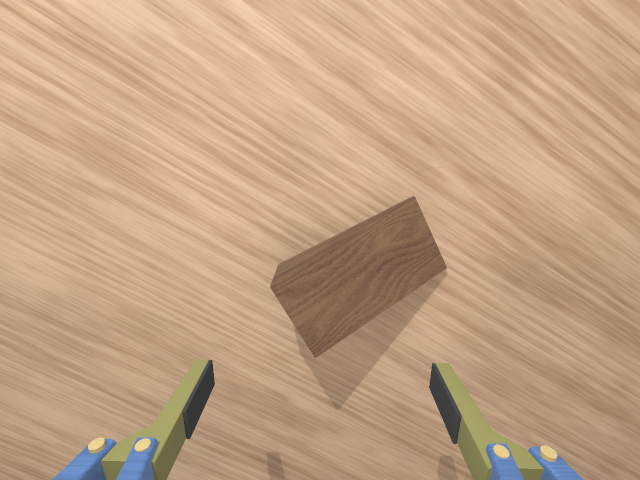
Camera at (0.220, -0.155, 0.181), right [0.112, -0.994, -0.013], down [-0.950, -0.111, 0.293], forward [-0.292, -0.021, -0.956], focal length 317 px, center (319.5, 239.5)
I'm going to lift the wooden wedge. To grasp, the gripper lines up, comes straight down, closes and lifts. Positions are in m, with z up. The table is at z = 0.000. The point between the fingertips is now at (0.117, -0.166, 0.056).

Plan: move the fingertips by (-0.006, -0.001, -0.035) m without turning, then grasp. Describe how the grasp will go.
It slips out as the fingers close.
